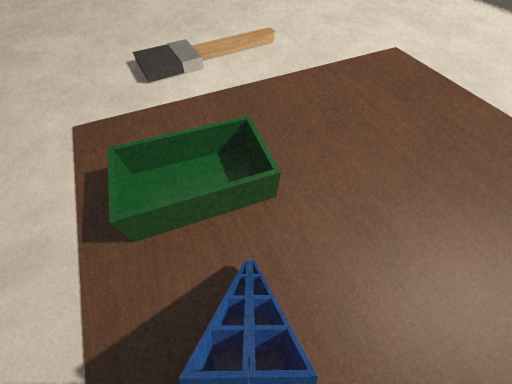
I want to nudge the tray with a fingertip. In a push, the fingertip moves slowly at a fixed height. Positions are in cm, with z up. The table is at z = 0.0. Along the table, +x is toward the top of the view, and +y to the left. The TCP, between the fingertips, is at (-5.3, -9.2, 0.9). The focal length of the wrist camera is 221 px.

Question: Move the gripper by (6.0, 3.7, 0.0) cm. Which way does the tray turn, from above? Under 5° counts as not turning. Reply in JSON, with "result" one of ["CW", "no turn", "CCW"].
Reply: {"result": "no turn"}
